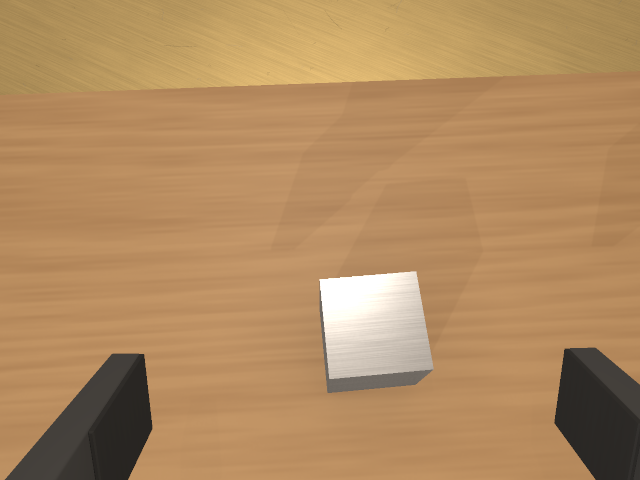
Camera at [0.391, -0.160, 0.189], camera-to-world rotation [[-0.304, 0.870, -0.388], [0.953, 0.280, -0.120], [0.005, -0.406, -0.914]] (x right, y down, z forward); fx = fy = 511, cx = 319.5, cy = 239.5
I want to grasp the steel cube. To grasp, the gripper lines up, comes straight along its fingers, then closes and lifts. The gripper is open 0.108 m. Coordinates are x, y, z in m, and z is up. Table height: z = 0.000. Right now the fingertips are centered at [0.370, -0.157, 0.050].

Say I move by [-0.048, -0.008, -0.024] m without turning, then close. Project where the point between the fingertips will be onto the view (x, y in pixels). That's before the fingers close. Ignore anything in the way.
[365, 255]

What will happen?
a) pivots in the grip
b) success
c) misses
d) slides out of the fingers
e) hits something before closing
b
